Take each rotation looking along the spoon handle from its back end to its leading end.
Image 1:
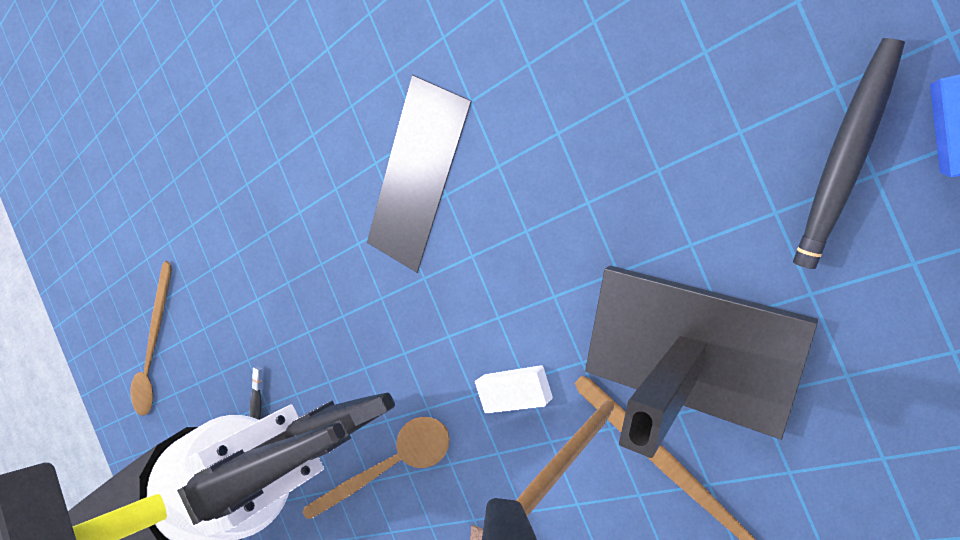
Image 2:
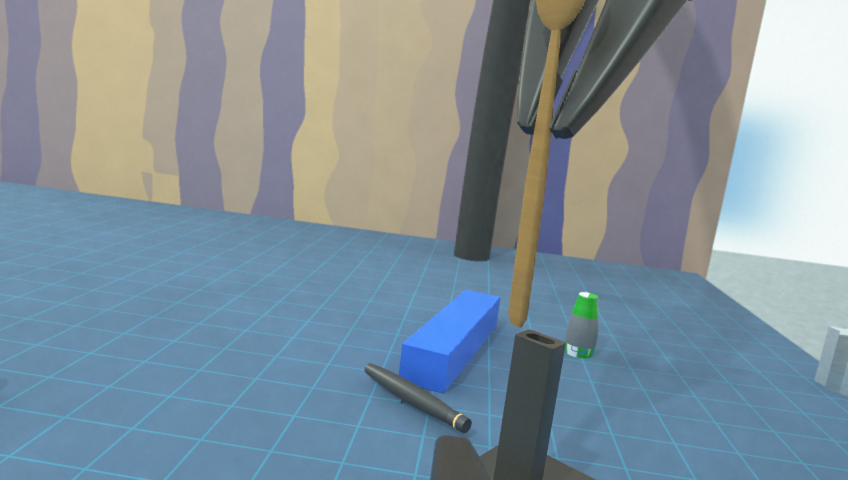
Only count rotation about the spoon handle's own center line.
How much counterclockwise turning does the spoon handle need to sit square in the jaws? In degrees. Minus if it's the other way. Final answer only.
16
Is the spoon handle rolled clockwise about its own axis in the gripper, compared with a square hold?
yes
